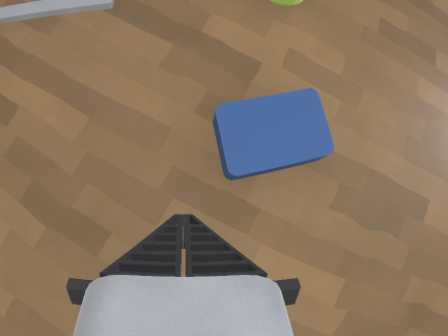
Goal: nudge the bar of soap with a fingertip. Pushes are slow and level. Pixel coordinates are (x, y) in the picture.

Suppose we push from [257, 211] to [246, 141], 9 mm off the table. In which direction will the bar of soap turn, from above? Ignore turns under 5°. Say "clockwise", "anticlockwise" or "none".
clockwise
